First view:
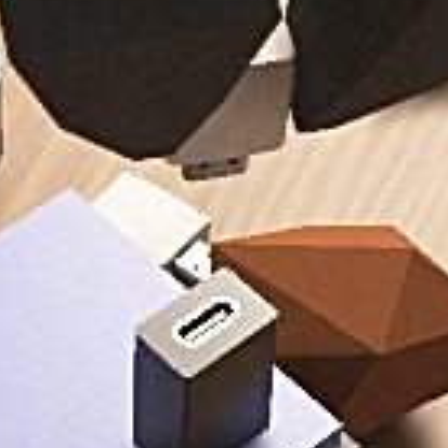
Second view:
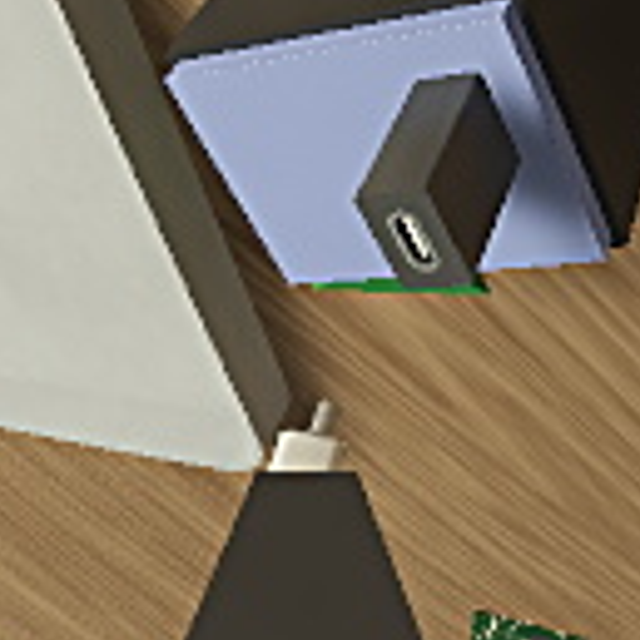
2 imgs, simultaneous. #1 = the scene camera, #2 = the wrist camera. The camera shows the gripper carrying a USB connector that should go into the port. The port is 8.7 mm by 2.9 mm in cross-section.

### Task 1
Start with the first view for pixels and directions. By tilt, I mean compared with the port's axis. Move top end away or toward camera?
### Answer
away

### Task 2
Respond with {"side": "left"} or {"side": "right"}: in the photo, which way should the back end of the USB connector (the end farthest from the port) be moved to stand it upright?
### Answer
{"side": "left"}

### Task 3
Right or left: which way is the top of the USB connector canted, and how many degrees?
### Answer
Right, 3 degrees

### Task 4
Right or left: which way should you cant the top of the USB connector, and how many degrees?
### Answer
Left, 3 degrees

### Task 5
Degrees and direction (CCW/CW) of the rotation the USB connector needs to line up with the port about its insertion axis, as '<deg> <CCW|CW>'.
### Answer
28 CCW

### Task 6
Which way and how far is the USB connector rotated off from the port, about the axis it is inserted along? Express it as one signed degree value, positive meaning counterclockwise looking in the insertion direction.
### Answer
-28°
